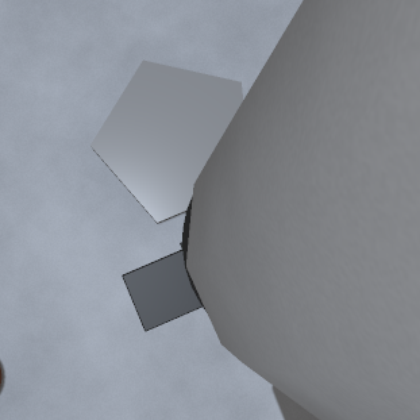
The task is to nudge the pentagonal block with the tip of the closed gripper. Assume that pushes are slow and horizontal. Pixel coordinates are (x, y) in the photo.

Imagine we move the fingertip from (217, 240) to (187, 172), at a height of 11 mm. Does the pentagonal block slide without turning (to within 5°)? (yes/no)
yes

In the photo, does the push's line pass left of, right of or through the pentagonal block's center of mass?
Through it

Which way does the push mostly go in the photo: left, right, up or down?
up
